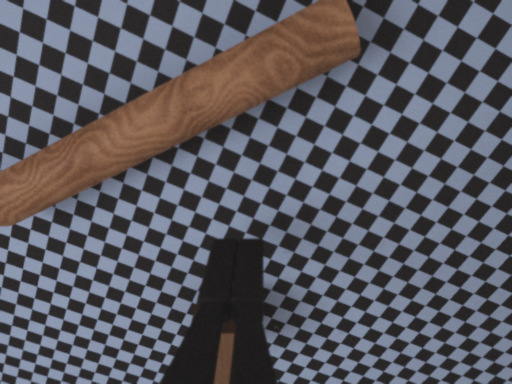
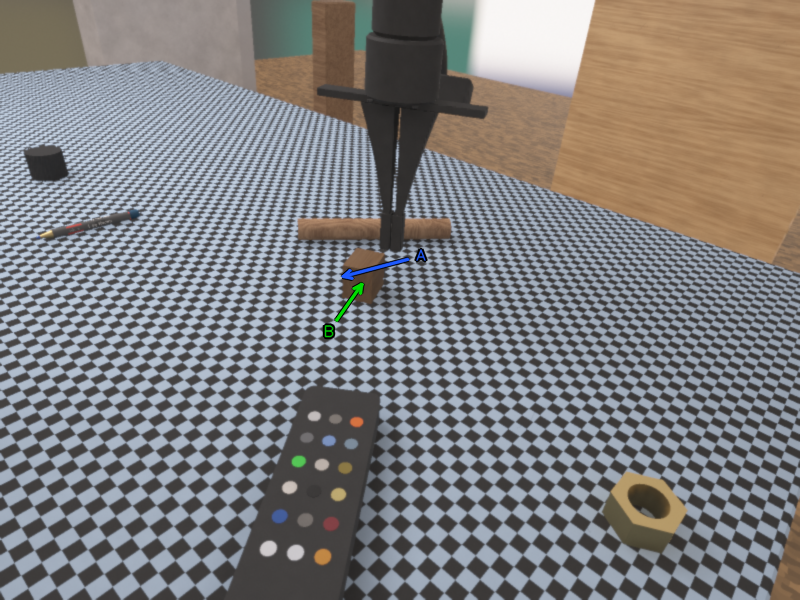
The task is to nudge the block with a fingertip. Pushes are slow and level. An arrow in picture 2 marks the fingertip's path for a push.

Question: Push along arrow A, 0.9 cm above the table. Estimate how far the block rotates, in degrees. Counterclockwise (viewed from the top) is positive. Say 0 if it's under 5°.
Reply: 32
